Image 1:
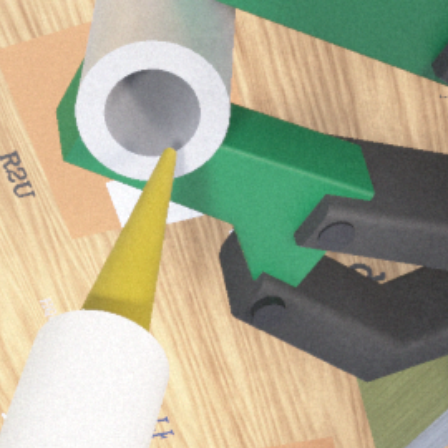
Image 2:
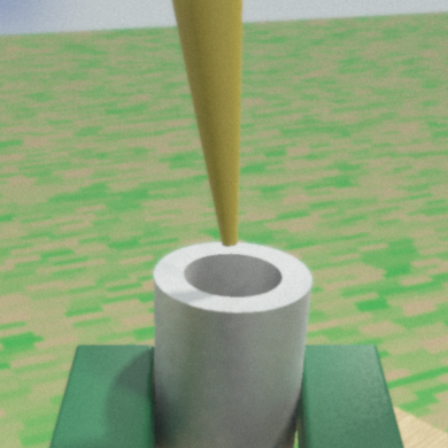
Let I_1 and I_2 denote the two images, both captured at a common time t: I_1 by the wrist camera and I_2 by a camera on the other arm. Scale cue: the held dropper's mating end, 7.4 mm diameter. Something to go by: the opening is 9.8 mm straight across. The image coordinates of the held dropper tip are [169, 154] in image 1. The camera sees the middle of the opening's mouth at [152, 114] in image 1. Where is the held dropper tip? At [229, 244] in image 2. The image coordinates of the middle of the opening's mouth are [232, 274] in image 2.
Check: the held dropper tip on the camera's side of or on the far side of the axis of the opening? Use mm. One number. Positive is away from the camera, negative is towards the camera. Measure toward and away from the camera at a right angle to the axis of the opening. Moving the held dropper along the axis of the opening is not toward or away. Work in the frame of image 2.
-2.7
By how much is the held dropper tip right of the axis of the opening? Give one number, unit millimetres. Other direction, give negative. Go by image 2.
-0.4
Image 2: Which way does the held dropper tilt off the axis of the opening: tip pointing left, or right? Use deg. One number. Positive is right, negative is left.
8
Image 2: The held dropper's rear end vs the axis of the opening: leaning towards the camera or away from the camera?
away
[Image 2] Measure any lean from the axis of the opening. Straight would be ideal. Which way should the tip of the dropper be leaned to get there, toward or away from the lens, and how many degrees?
Away from the lens, 5°
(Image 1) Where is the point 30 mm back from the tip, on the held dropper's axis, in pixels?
[99, 368]
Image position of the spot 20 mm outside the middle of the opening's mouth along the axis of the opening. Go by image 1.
[137, 235]
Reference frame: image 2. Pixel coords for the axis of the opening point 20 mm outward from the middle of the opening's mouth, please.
[243, 64]
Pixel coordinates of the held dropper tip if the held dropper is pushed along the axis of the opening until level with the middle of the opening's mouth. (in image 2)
[227, 286]
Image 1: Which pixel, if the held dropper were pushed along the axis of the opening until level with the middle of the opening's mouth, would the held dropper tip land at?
[172, 129]
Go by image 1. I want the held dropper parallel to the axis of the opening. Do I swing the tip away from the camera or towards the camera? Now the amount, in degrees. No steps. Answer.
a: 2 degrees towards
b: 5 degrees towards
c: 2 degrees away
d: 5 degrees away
d
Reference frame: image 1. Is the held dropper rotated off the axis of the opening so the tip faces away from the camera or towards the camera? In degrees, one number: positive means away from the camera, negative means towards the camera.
-5
